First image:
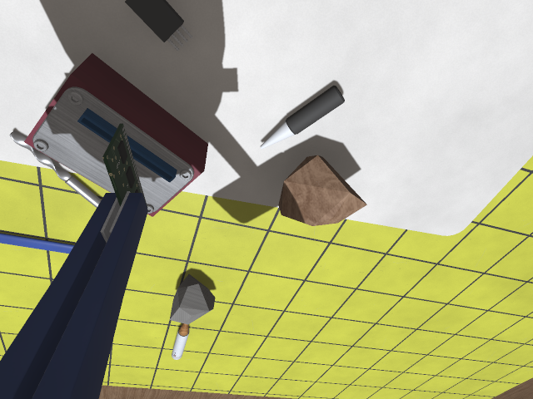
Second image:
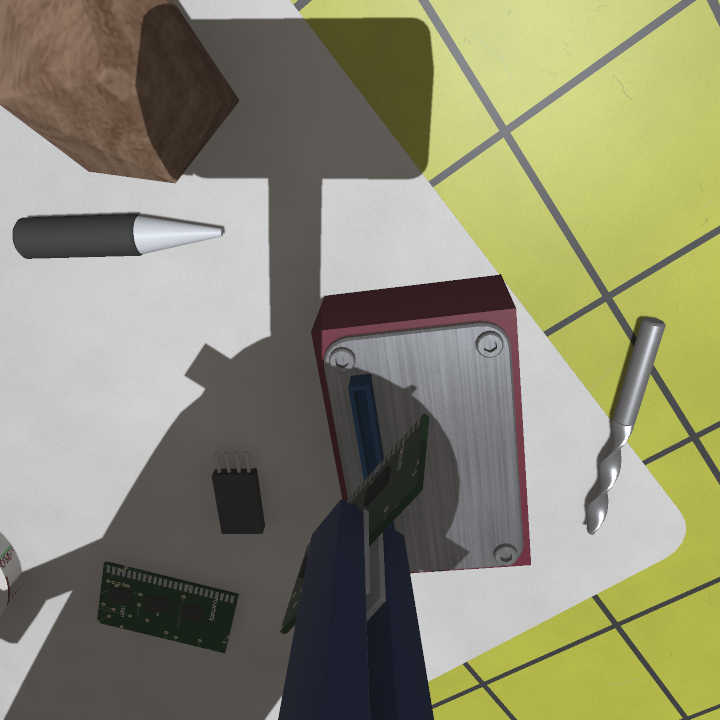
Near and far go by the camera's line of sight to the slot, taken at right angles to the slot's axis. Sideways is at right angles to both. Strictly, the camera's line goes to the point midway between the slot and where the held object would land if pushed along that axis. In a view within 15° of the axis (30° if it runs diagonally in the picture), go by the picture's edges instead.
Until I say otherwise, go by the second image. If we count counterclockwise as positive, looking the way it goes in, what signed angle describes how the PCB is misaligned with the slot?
-43°
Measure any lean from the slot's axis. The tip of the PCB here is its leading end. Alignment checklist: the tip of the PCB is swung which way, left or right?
right
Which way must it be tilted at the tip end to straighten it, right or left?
left
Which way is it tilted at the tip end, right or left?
right
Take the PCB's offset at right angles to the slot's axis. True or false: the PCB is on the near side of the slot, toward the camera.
True
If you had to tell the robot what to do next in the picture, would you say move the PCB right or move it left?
I'd say move it right.
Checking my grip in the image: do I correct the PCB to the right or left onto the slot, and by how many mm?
Right, 2.1 mm
